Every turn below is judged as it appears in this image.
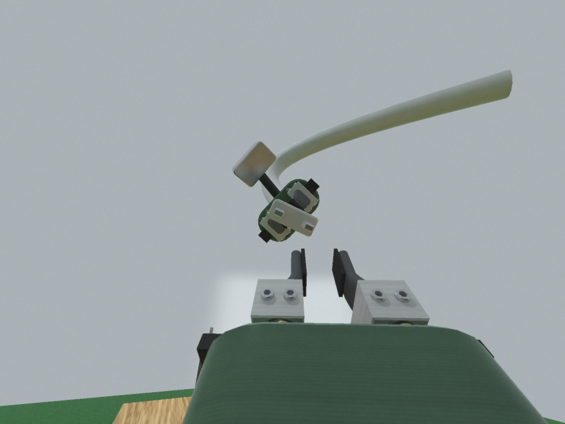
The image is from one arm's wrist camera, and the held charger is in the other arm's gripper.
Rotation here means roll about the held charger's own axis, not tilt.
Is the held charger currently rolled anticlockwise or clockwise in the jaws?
anticlockwise
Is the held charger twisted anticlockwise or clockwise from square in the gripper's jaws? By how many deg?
anticlockwise, 18°
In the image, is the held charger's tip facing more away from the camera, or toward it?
toward
